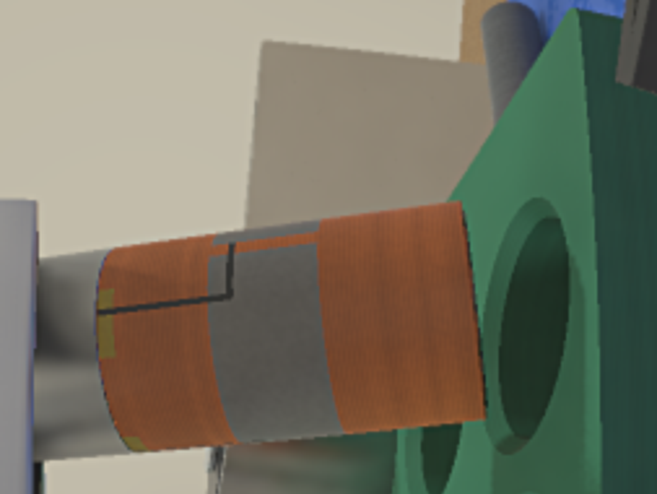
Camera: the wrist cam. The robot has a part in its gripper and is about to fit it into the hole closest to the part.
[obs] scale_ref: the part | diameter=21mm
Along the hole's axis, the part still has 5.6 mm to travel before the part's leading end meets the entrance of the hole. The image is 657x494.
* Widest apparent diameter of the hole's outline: 224 px
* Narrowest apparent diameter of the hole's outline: 74 px
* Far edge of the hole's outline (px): [487, 320]
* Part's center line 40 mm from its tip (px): [82, 355]
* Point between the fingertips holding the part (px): [3, 347]
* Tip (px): [477, 309]
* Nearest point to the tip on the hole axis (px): [467, 318]

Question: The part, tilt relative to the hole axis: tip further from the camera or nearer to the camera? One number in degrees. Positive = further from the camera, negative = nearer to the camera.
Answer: -17.0

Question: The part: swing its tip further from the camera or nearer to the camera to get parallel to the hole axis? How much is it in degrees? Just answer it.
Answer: Further, 17.0 degrees
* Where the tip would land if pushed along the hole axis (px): [531, 316]
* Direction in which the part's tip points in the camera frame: [0.95, -0.12, -0.28]

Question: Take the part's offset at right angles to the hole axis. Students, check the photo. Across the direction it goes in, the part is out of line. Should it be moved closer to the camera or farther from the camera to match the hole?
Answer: Farther
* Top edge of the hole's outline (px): [534, 214]

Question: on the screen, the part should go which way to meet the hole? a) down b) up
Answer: a
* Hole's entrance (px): [520, 325]

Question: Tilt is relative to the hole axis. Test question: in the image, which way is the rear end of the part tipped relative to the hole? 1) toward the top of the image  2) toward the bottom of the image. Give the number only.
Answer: 2

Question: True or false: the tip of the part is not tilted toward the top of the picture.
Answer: False
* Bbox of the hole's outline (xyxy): [484, 214, 562, 436]
